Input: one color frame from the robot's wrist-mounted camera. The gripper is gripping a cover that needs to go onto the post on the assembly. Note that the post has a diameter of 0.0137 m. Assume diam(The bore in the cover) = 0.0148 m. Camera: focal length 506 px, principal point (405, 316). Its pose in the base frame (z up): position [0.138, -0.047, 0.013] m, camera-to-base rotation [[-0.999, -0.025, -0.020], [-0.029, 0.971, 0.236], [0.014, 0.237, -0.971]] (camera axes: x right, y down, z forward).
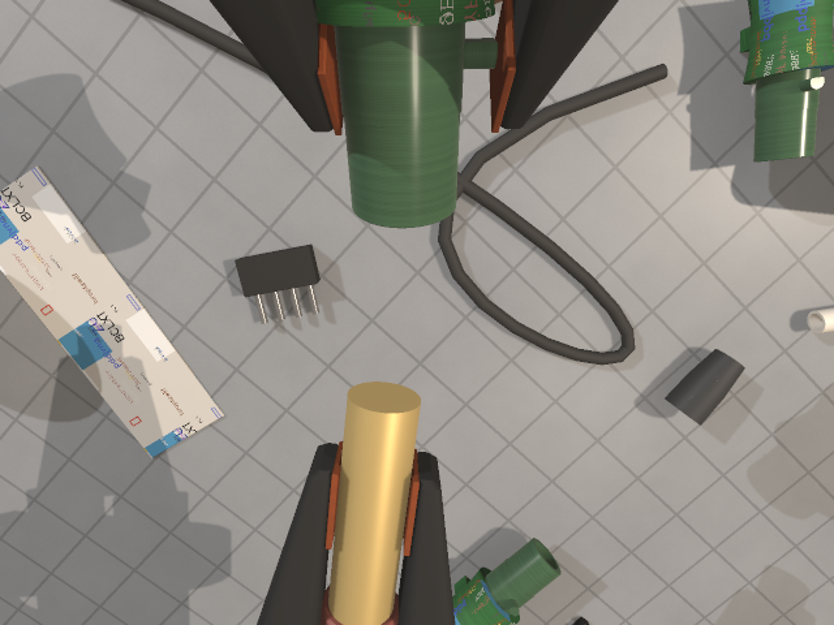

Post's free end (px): (384, 396)
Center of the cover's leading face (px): (404, 205)
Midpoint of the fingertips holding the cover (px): (416, 101)
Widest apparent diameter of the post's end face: 74 px
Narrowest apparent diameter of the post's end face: 31 px
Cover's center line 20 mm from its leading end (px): (401, 93)
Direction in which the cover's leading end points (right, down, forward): [0.02, 0.80, 0.60]
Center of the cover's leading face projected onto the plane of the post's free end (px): (385, 372)
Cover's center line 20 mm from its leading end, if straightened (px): (416, 92)
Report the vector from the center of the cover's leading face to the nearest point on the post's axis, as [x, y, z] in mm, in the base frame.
[-0.1, 0.4, 11.9]
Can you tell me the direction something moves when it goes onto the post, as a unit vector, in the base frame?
[0.09, 1.00, -0.03]
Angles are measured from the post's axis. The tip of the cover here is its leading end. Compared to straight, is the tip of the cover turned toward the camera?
No
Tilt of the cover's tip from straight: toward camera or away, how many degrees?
Away, 21.5°
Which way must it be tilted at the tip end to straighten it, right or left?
left
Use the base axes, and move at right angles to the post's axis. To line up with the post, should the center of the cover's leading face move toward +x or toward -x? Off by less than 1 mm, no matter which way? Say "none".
none
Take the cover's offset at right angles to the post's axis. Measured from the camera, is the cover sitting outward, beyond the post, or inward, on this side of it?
Outward
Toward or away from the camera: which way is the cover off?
Away from the camera
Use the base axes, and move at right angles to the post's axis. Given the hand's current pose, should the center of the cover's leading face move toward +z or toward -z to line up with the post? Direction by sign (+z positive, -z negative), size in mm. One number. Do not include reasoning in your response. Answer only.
11.9
